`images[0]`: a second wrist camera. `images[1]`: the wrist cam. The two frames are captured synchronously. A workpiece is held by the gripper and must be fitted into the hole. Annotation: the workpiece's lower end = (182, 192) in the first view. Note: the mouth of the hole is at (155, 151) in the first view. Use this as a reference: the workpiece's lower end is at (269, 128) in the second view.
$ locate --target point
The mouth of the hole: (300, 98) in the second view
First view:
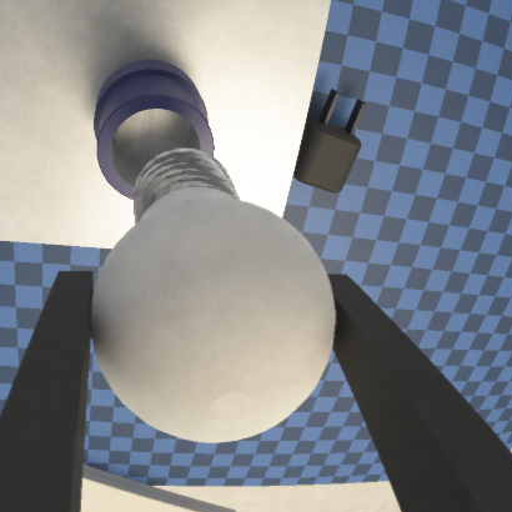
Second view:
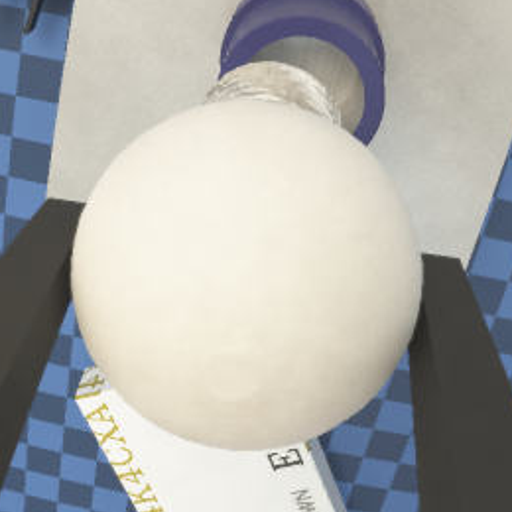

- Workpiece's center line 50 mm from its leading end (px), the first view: (210, 307)
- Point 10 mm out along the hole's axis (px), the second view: (299, 114)
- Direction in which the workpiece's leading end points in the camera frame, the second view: [0.04, -0.41, 0.91]
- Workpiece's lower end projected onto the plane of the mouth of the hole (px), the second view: (275, 86)
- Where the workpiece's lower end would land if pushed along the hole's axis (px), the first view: (174, 157)
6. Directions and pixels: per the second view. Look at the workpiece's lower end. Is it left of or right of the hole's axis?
Left
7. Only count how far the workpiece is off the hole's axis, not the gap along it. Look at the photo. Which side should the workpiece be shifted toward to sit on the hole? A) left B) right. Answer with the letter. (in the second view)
B
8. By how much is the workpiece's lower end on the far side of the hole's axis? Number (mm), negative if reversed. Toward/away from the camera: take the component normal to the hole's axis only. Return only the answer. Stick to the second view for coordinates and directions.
-2.0
